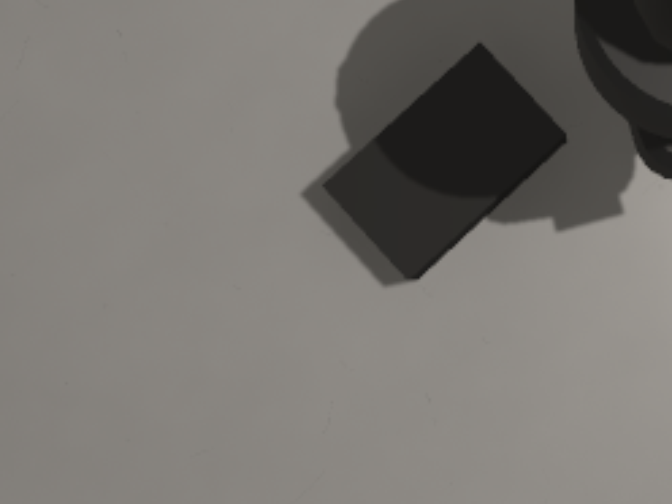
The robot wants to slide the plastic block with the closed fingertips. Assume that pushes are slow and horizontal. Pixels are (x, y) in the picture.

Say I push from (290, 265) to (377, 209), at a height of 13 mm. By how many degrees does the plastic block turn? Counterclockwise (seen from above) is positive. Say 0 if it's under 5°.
0
